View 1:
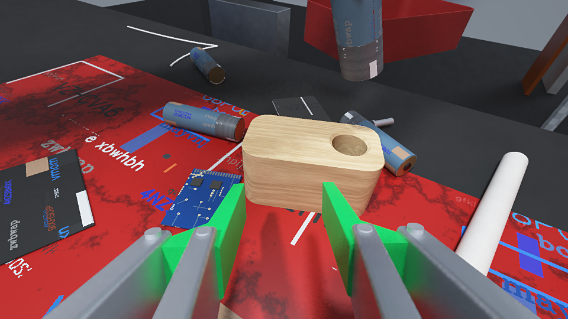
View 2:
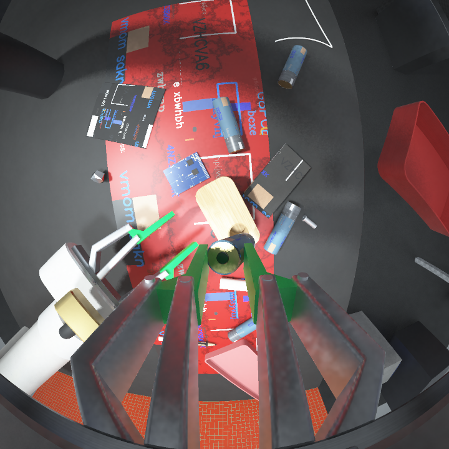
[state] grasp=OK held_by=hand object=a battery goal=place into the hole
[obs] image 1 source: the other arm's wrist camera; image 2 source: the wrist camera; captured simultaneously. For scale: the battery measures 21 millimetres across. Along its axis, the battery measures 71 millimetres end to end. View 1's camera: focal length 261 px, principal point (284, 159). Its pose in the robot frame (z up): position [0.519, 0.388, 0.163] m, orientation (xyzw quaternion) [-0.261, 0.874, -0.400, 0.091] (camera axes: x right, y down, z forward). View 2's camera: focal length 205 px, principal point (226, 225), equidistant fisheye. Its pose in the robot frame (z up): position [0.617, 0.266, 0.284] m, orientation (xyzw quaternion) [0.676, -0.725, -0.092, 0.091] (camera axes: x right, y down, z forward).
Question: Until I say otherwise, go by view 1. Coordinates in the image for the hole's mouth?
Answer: (350, 142)
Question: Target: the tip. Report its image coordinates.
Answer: (361, 70)
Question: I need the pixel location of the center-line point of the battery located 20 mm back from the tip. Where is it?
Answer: (358, 31)
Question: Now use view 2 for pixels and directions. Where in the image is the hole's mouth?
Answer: (239, 234)
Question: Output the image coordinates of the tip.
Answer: (244, 244)
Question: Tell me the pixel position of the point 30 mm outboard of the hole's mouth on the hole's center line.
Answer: (241, 243)
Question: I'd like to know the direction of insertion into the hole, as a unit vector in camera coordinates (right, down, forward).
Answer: [-0.01, -0.26, 0.97]
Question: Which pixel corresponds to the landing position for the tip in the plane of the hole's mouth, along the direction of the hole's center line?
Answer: (240, 230)
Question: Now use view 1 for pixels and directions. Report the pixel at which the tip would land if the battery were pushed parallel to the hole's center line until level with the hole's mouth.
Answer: (344, 138)
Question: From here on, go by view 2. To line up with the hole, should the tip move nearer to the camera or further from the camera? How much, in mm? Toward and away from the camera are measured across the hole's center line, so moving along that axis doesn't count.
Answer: 4.1 mm further
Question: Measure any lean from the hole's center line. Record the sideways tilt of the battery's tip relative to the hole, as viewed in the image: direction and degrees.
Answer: Right, 12°
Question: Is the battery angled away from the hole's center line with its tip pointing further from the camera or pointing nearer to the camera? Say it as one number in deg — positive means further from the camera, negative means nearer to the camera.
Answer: 17
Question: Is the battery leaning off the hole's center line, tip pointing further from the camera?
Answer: Yes
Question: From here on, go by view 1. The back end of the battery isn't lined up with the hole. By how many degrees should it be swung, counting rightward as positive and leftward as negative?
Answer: +17°
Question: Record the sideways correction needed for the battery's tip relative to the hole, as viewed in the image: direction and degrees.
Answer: Left, 17°
